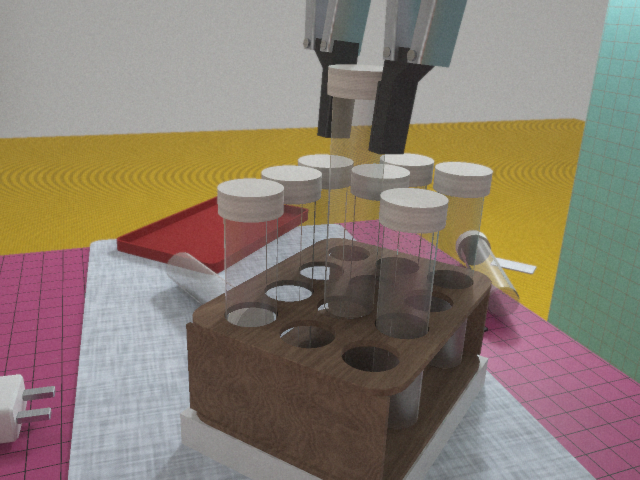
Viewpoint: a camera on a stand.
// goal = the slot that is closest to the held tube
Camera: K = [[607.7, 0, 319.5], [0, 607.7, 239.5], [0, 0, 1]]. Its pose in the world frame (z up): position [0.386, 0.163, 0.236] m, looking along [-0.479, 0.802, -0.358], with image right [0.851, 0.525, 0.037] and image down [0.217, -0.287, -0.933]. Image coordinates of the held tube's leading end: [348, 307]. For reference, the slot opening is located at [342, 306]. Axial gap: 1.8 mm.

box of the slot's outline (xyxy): [317, 295, 368, 319]
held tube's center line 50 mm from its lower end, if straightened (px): [353, 221]
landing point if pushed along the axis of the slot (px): [348, 310]
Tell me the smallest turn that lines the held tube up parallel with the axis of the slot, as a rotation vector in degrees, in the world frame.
[0, 0, 0]
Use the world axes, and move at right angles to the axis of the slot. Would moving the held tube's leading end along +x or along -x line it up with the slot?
-x
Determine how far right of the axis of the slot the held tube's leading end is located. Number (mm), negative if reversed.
3
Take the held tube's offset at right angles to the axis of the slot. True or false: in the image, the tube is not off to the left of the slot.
True
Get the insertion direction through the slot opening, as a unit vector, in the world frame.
[0.00, 0.00, -1.00]
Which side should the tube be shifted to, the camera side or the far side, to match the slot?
The far side, 4 mm.
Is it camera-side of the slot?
Yes.
